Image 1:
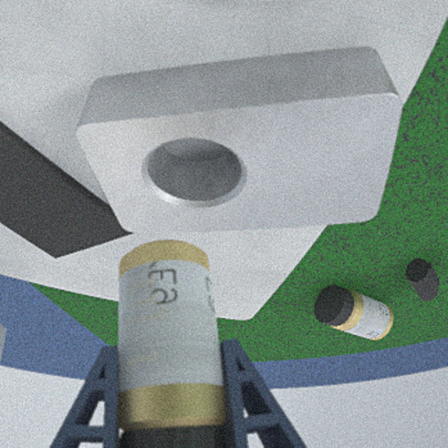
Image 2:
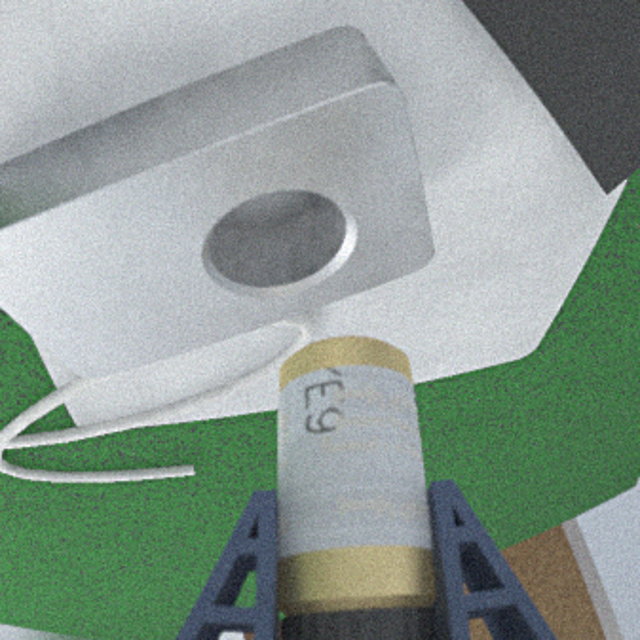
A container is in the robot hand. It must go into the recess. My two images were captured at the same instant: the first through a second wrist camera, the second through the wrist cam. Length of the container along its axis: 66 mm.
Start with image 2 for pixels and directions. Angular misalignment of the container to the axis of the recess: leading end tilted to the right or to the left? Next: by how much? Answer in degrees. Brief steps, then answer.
Leading end at [344, 364]
50 mm back along its center line: [356, 595]
If it were straight, that would be at [411, 585]
The difference has a component of 55.3 px to the left
At about 5.61 px/mm, that's 55.3 / 5.61 = 9.9 mm
Its back end leans asin(9.9 / 50) = 11° that way, so its leading end points to the right
Final answer: 11° right
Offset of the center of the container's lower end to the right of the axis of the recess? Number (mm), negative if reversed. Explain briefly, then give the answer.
Leading end at [344, 364], recess at [280, 248]
Gap along the axis ≈ 36.3 mm
Pushed straight in, it lands at [306, 244]
Its miss has a component of 26.1 px to the right
Scale that way ≈ 3.97 px/mm
Offset = 26.1 / 3.97 = 6.6 mm
Final answer: 6.6
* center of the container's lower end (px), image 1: [163, 259]
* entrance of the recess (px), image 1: [193, 176]
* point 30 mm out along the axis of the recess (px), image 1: [186, 246]
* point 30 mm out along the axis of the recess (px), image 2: [307, 346]
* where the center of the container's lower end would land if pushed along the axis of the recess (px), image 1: [176, 173]
